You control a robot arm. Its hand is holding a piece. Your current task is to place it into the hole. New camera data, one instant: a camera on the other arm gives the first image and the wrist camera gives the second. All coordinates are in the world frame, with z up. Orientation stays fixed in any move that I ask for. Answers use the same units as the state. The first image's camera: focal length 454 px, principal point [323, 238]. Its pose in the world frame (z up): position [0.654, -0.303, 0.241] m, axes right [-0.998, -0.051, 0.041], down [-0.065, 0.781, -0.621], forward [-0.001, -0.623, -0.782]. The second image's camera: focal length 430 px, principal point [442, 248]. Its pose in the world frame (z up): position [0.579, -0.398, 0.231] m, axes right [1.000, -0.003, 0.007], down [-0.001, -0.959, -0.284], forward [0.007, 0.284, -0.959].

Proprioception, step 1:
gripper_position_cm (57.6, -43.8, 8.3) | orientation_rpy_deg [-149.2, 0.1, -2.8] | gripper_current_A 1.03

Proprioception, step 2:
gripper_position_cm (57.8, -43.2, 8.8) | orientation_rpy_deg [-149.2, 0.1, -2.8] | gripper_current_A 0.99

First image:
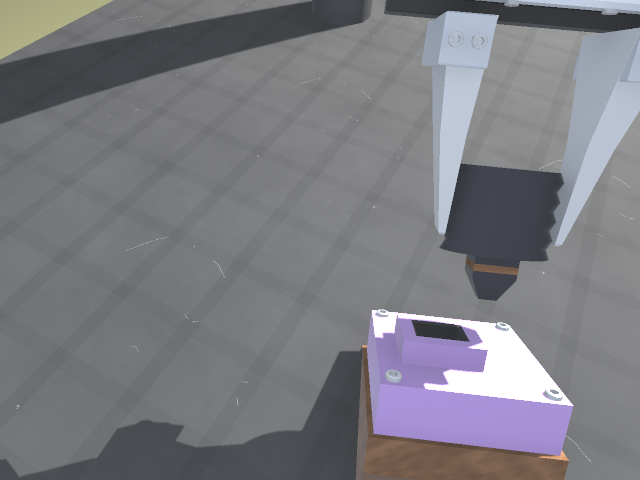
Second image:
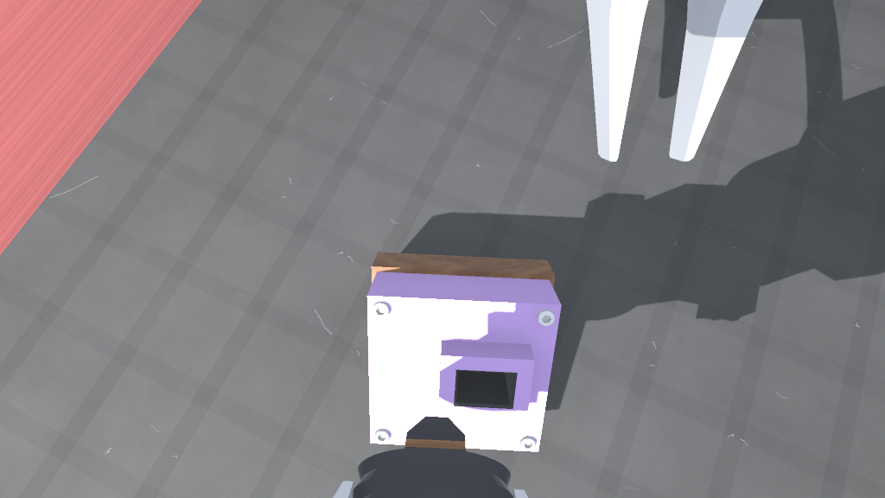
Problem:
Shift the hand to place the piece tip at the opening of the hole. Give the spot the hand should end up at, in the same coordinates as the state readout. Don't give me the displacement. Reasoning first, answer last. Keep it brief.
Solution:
Now at (57.8, -43.2, 8.8)
Move by (1.9, 1.1, -1.3)
x: 57.8 + 1.9 = 59.7
y: -43.2 + 1.1 = -42.1
z: 8.8 - 1.3 = 7.5
Answer: (59.7, -42.1, 7.5)
